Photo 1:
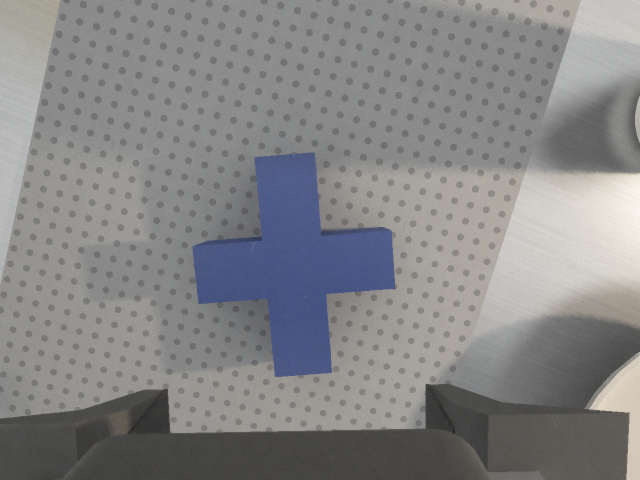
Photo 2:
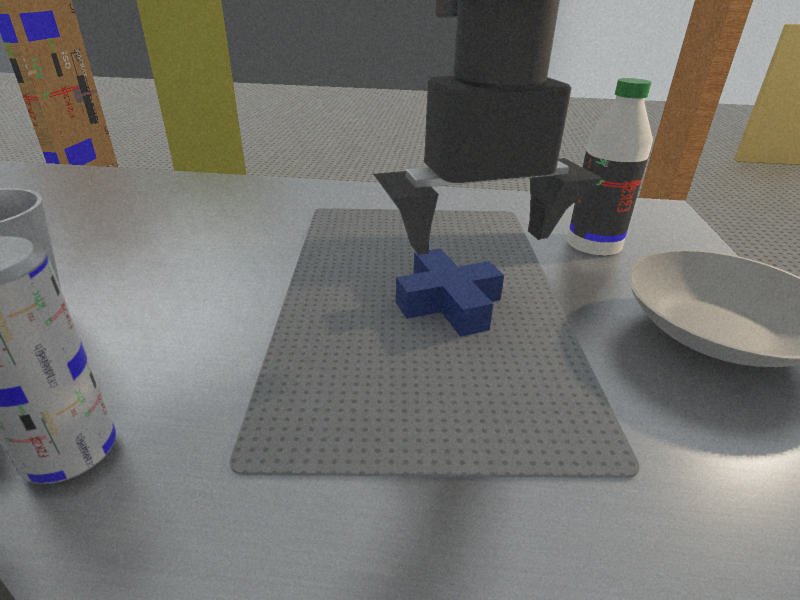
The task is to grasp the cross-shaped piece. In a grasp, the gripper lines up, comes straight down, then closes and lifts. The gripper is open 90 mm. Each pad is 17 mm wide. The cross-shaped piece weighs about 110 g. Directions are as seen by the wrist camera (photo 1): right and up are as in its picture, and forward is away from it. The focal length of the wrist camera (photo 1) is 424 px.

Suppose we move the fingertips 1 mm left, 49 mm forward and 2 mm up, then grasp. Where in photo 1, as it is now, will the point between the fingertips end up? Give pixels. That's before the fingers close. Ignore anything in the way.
[300, 363]

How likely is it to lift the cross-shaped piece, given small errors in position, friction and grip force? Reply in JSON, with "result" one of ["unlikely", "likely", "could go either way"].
{"result": "unlikely"}

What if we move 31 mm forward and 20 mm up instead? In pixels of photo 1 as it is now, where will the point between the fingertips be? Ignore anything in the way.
[301, 331]

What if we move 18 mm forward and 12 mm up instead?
[299, 359]
